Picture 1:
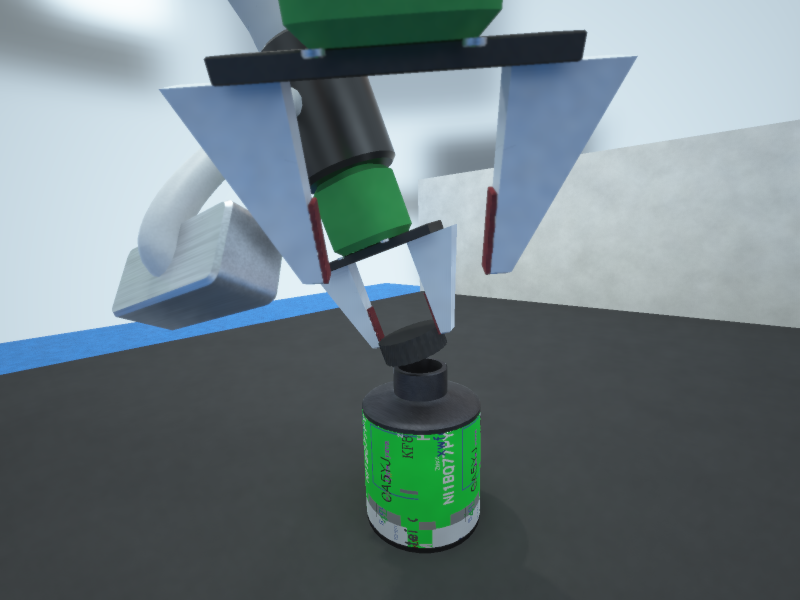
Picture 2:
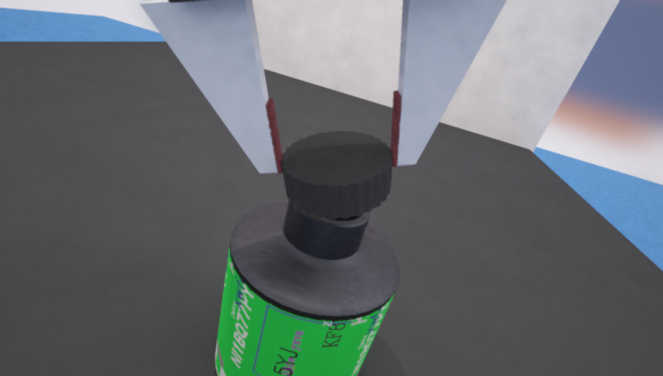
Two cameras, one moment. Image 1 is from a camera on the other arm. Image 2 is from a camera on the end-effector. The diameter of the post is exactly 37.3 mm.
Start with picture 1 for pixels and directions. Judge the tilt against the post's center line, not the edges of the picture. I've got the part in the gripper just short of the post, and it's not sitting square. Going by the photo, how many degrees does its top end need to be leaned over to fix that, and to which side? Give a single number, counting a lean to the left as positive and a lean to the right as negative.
-19°
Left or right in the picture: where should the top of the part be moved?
Right
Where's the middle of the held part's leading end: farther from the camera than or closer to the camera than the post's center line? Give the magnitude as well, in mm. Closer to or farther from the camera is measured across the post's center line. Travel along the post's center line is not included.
4.9 mm closer
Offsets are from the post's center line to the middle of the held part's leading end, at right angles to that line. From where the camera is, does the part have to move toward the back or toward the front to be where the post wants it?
back
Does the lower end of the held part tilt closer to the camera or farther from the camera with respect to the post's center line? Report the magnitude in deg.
1° closer
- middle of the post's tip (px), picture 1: [420, 365]
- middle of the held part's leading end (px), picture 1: [416, 351]
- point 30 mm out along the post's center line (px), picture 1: [419, 322]
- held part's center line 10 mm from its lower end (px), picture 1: [411, 338]
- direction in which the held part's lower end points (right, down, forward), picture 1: [0.35, 0.93, 0.13]
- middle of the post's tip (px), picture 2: [331, 201]
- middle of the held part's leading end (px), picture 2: [338, 184]
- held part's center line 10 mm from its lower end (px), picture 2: [336, 164]
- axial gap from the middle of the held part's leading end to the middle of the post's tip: 11.2 mm
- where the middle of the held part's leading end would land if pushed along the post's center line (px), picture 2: [331, 207]
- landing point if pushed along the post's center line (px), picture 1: [416, 367]
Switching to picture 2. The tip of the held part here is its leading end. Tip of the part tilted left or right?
Right
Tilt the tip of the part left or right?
Left
